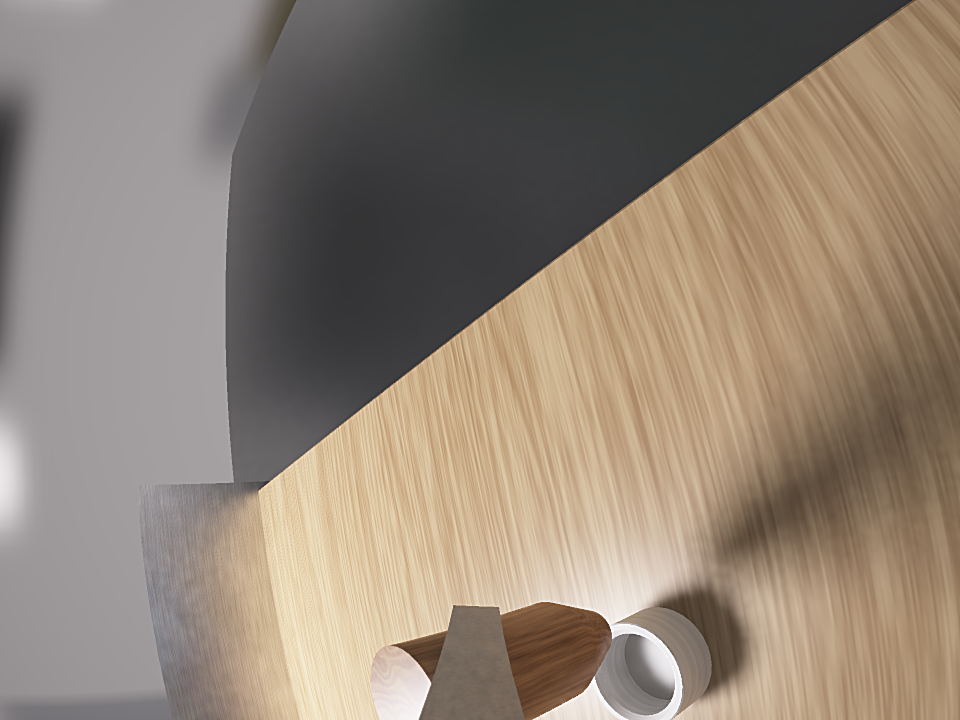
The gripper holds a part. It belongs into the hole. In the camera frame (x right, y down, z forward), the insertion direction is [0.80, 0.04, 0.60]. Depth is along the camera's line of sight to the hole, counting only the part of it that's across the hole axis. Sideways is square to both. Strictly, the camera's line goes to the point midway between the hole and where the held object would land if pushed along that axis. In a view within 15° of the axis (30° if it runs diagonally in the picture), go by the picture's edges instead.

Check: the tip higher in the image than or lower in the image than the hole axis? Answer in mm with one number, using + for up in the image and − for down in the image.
18.8

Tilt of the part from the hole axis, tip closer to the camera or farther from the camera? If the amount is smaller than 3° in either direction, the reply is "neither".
farther
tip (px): (591, 633)
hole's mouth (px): (632, 677)
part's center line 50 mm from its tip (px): (461, 687)
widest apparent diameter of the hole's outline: 88 px
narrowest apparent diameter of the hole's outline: 67 px
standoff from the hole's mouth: 12.8 mm
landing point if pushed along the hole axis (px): (618, 621)
